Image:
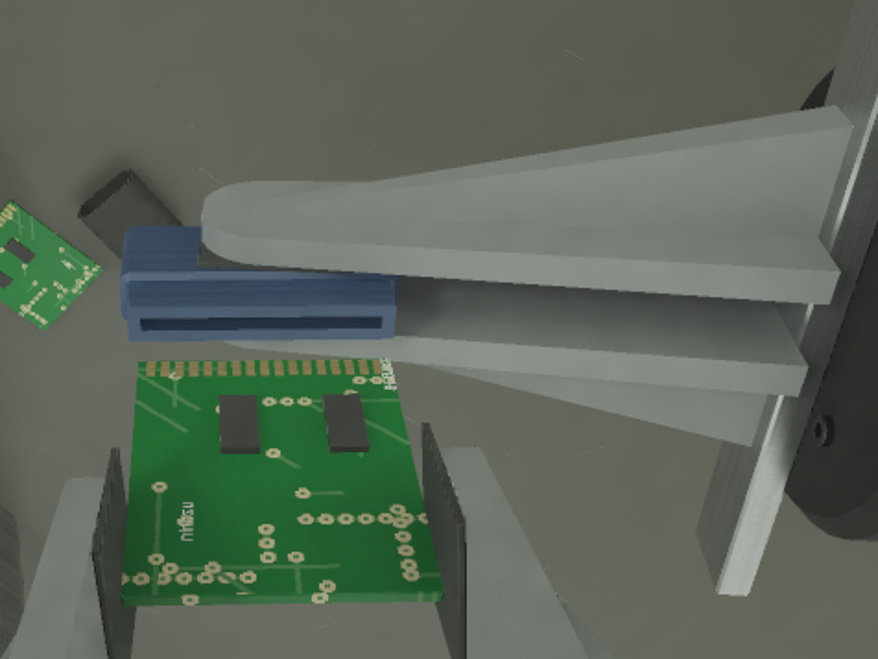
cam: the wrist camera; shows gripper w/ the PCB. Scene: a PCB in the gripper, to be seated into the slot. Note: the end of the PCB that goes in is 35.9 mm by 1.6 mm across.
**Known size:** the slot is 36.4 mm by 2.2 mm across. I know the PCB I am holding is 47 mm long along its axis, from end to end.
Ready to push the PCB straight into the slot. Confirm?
Yes. It's lined up and straight, so push it straight in.
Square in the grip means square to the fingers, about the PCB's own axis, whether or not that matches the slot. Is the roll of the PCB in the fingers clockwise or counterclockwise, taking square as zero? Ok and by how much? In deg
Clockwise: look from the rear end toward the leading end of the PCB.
Clockwise, 5°
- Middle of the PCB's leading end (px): [264, 364]
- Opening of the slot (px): [261, 323]
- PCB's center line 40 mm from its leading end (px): [279, 558]
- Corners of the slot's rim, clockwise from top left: [140, 318], [383, 316], [381, 328], [140, 330]
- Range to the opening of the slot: 18.0 cm
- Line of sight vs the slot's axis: 32°
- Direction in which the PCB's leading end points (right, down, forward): [-0.03, -0.58, 0.82]
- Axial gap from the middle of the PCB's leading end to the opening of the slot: 11 mm
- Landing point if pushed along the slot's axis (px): [260, 323]
